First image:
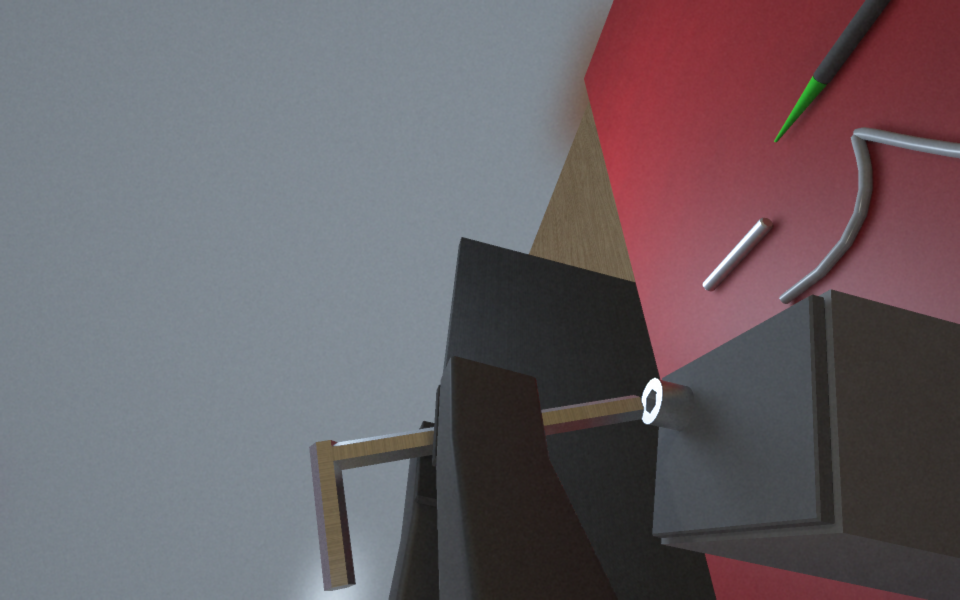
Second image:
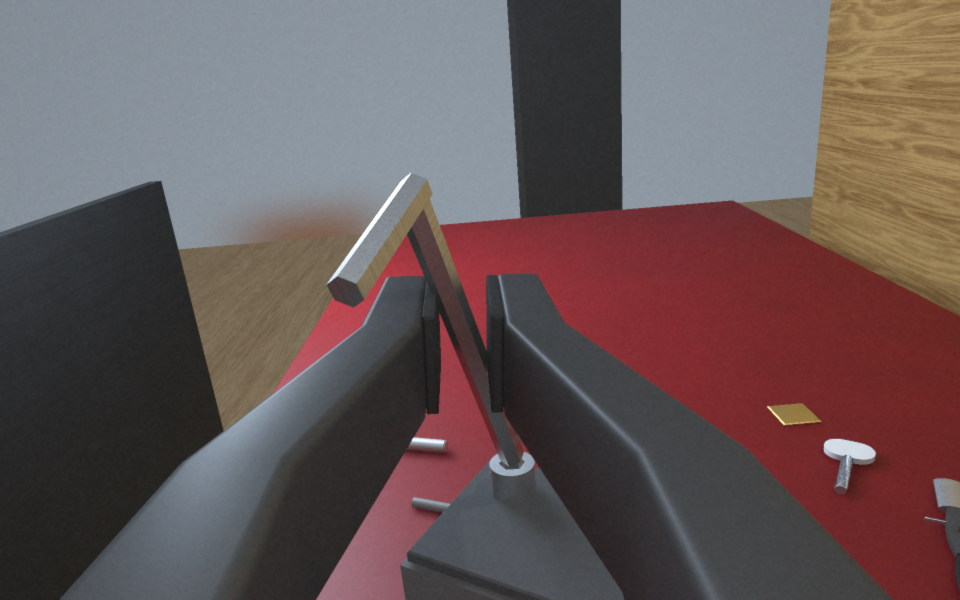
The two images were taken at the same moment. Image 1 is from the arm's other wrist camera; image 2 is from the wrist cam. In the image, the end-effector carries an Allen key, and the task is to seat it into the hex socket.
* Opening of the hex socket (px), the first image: (651, 401)
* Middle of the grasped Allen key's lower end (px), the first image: (639, 406)
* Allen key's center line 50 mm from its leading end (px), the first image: (435, 440)
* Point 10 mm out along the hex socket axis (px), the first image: (612, 392)
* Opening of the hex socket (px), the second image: (511, 462)
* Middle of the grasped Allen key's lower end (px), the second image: (512, 456)
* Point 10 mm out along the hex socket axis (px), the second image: (509, 427)
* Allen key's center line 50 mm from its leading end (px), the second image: (451, 300)
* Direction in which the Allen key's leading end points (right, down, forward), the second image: [0.28, 0.75, 0.60]
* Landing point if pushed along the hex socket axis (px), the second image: (513, 470)
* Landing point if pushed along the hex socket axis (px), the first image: (653, 410)
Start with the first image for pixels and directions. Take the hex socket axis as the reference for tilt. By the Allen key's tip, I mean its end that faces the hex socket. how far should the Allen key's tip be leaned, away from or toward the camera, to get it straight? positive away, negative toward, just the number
-6°
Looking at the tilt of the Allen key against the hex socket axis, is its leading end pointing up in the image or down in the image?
Up
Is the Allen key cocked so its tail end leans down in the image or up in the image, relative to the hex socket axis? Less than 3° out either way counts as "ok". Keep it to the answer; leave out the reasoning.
Down
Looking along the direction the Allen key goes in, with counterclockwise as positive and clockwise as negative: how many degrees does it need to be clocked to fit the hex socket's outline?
-8°
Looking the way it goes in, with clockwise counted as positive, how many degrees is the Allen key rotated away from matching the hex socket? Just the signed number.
-8
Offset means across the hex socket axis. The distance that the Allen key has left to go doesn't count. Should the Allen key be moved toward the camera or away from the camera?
away from the camera
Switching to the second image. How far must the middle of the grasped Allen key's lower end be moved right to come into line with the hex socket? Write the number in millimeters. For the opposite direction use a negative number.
-0.3
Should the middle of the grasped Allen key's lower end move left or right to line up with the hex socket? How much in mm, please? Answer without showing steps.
Left, 0.3 mm
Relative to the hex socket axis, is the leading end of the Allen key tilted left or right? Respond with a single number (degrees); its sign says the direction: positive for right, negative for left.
11
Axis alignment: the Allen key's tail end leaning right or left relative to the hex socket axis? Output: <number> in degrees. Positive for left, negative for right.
11
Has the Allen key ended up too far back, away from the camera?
No
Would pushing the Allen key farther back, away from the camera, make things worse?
No
